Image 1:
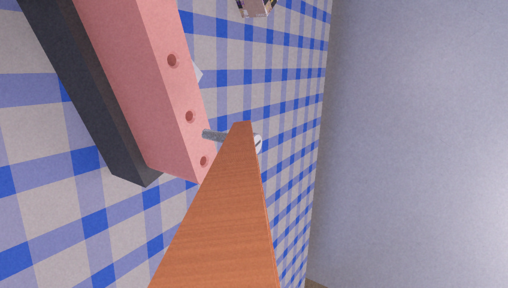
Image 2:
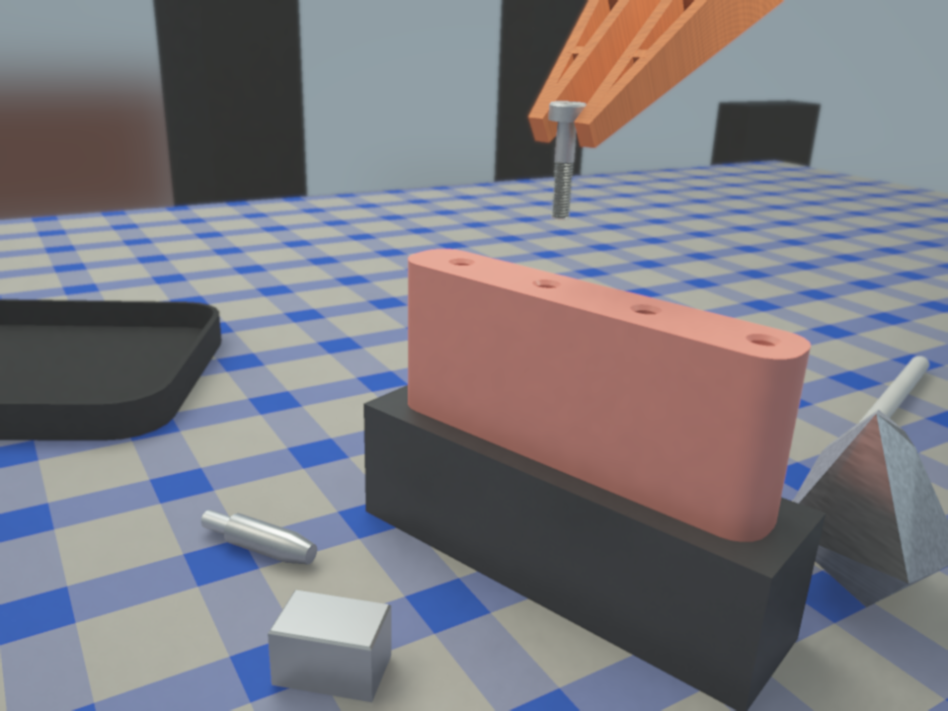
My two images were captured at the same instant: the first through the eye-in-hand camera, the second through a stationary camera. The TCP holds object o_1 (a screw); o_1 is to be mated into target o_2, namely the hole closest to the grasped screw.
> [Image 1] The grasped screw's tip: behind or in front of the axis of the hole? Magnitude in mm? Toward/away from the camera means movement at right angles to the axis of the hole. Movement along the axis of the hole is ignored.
5.0 mm in front
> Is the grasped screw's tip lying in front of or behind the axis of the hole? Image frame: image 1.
In front
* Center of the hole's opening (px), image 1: [190, 116]
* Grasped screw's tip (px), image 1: [204, 133]
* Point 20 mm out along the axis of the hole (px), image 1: [221, 121]
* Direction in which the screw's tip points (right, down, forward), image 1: [-0.84, -0.18, 0.51]
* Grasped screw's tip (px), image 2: [560, 217]
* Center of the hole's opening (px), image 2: [546, 283]
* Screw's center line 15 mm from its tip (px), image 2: [564, 159]
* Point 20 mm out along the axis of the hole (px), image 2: [551, 207]
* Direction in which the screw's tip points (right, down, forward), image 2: [-0.03, 0.93, 0.37]
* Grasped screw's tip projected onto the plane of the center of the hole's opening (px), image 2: [556, 275]
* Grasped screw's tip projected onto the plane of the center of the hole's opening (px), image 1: [181, 128]
